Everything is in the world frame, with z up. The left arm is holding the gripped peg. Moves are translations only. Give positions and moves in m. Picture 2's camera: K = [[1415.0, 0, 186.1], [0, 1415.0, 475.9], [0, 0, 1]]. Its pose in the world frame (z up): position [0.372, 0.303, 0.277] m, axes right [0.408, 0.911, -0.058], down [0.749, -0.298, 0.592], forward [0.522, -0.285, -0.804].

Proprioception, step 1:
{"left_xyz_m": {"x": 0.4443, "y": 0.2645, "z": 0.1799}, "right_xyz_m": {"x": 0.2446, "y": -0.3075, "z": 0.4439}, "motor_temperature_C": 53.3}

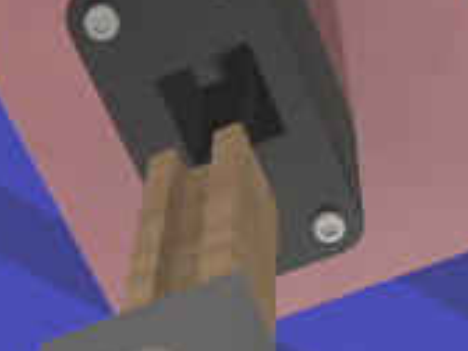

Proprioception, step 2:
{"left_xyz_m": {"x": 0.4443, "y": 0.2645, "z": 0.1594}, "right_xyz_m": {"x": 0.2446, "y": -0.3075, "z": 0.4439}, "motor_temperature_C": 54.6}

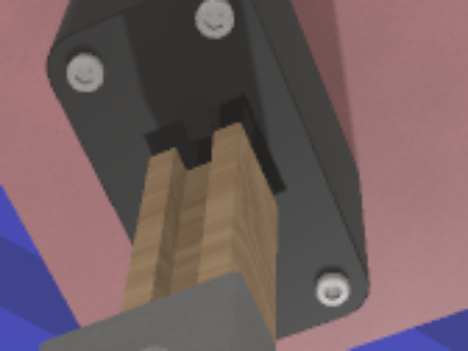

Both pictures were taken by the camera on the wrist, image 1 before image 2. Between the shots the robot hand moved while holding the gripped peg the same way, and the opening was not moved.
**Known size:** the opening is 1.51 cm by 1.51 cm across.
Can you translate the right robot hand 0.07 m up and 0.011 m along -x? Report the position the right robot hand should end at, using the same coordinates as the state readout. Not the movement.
{"x": 0.2336, "y": -0.3075, "z": 0.5139}

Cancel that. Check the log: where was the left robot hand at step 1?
{"x": 0.4443, "y": 0.2645, "z": 0.1799}
